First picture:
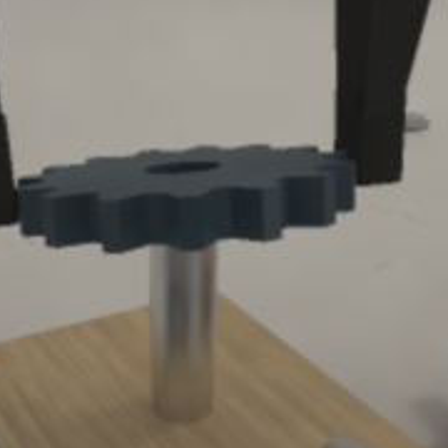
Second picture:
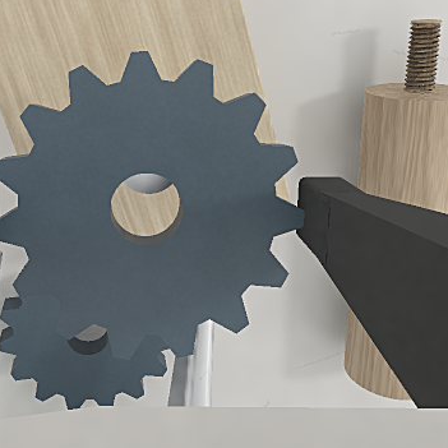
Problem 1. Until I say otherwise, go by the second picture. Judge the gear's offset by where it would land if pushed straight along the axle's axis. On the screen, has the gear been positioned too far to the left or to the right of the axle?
It has been positioned too far to the left.

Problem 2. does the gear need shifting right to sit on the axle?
yes

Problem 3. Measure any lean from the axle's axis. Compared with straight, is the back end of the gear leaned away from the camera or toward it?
Toward the camera

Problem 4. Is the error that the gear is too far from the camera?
Yes

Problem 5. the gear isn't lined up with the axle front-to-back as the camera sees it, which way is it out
back, away from the camera
